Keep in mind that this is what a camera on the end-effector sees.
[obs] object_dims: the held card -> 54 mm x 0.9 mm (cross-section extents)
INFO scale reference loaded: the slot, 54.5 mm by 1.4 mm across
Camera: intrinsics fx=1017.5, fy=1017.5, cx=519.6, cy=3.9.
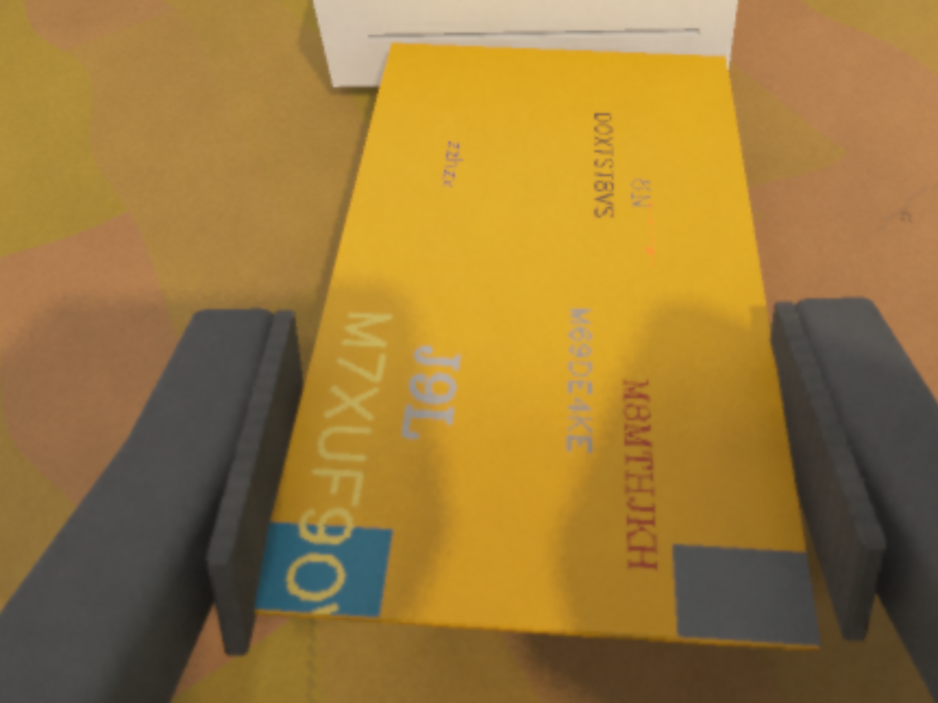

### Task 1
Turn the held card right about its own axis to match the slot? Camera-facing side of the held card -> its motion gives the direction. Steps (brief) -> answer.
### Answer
Across its tip, its midline runs from (399, 44) to (716, 56)
Matched to the slot, that would run from (400, 49) to (717, 51)
So it's rolled about 2° right
Answer: no

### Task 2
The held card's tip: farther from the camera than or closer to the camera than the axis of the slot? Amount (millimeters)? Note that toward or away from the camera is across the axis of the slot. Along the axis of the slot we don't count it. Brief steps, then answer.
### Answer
Tip at (557, 50), slot at (532, 34)
Gap along the axis ≈ 3.6 mm
Pushed straight in, it lands at (557, 35)
Its miss has a component of 0.6 px farther from the camera
Scale that way ≈ 4.45 px/mm
Offset = 0.6 / 4.45 = 0.1 mm
Answer: farther, 0.1 mm

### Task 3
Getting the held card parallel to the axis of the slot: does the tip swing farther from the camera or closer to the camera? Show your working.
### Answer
If it were straight, the held card would be seen about 44° from end-on
It's seen about 40° from end-on
Its tail end leans 44 - 40 = 4° closer to the camera, so its tip points farther from the camera
Answer: closer

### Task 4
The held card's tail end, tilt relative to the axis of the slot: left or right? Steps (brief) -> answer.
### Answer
Tip at (557, 50)
50 mm back along its center line: (545, 310)
If it were straight, that would be at (561, 328)
The difference has a component of 15.9 px left
At about 8.09 px/mm, that's 15.9 / 8.09 = 2.0 mm
Its tail end leans asin(2.0 / 50) = 2° that way, so its tip points right
Answer: left
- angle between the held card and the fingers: 13°
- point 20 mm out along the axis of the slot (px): (531, 125)
